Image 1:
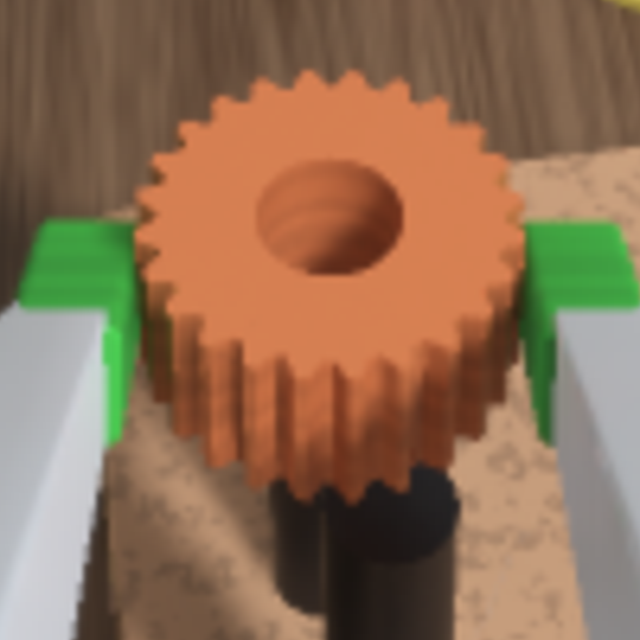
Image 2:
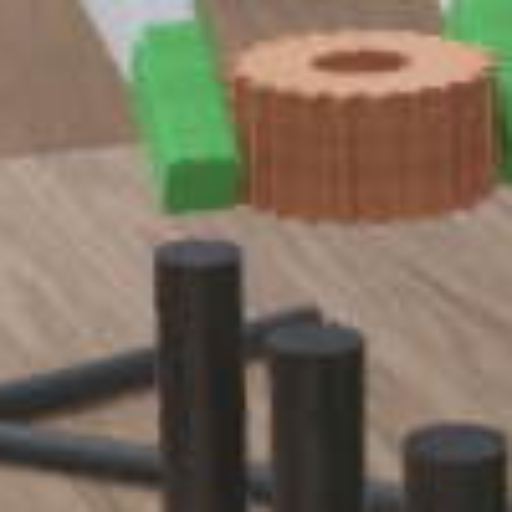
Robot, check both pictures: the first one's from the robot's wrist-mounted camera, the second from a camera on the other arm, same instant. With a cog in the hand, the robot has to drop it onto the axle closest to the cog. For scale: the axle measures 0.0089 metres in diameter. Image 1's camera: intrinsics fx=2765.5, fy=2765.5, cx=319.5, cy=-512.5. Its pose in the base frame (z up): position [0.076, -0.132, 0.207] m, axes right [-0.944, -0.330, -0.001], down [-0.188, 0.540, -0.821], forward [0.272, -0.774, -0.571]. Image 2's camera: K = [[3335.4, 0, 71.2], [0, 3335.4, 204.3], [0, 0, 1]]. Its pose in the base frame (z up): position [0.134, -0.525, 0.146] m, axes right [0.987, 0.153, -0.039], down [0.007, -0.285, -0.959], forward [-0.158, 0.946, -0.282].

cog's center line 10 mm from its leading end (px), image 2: (361, 79)
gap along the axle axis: 14 mm
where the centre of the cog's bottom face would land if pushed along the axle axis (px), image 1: (329, 478)
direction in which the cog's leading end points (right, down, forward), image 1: [0.00, 0.82, 0.57]
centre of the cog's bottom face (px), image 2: (363, 187)
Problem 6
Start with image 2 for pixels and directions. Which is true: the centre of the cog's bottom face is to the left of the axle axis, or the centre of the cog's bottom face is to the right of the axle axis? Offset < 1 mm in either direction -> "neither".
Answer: right
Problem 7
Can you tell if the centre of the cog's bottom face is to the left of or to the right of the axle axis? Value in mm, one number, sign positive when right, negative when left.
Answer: 4
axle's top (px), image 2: (315, 338)
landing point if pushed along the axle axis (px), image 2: (365, 340)
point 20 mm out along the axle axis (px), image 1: (396, 306)
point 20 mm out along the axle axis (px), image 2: (311, 125)
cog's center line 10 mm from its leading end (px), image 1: (329, 233)
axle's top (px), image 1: (392, 504)
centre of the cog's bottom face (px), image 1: (329, 338)
